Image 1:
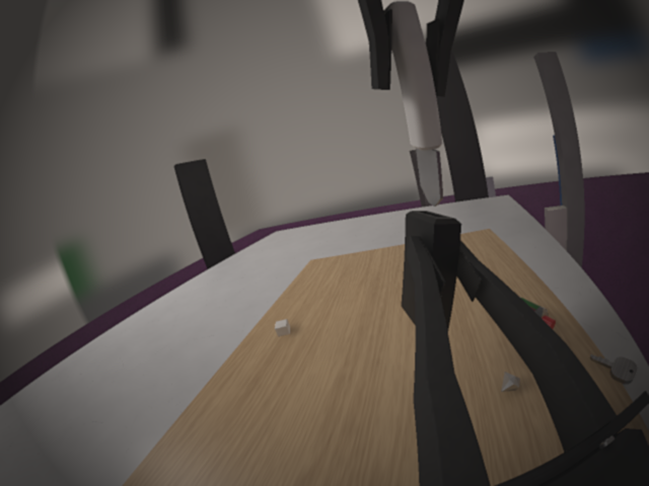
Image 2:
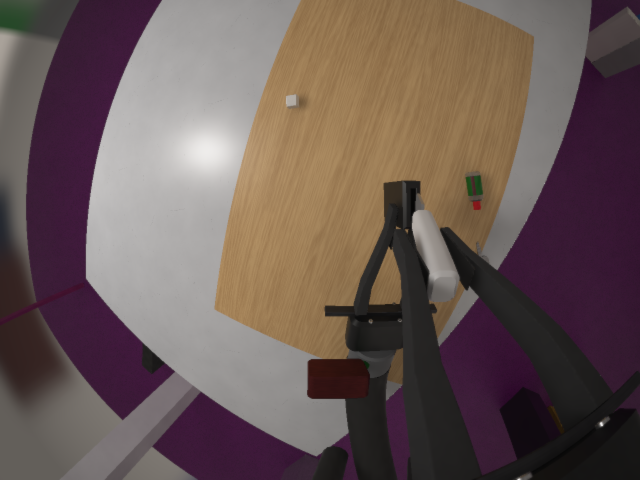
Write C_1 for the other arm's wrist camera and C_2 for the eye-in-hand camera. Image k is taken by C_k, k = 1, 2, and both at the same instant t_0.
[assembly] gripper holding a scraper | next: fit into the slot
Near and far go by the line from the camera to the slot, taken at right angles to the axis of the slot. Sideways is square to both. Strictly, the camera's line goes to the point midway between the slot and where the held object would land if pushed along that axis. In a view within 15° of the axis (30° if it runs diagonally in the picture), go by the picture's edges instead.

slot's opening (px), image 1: [431, 214]
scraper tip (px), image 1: [432, 204]
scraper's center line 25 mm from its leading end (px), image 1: [428, 162]
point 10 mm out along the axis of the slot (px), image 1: [432, 196]
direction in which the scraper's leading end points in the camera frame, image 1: [0.23, 0.84, 0.49]
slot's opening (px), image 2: [413, 204]
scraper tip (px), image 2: [416, 205]
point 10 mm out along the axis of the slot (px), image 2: [418, 205]
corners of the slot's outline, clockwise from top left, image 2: [410, 188], [416, 188], [416, 220], [411, 220]
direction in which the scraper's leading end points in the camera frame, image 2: [0.19, -0.45, 0.87]
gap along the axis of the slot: 6 mm
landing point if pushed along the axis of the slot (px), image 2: [413, 204]
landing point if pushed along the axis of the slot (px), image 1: [431, 214]

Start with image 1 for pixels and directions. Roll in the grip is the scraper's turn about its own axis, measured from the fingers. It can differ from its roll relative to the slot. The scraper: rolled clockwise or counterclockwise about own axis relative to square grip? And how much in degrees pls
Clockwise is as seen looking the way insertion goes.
3 degrees counterclockwise

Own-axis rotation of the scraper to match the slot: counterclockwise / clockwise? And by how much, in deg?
1 degree clockwise

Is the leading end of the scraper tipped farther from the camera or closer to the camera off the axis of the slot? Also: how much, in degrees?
20 degrees farther

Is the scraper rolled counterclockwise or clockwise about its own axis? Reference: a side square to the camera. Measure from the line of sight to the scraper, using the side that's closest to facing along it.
counterclockwise

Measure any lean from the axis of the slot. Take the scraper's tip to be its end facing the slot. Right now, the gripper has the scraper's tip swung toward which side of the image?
Right
